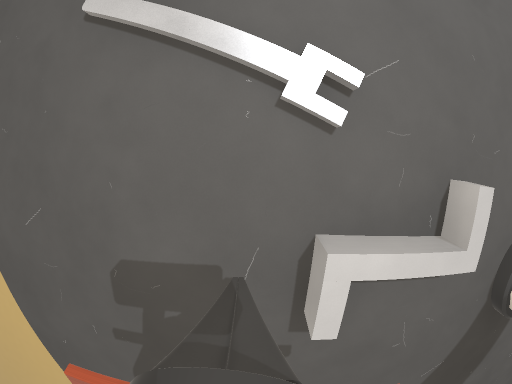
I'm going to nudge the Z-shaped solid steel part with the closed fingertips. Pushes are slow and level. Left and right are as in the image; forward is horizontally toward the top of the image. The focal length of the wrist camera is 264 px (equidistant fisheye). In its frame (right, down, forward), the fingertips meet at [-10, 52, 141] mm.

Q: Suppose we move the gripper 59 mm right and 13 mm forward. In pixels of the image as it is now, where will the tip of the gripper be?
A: [343, 263]

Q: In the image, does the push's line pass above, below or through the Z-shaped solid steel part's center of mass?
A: Through it

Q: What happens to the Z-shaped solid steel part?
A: It slides along with almost no turn.

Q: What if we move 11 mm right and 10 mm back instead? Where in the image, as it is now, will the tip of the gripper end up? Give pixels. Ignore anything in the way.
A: [259, 300]
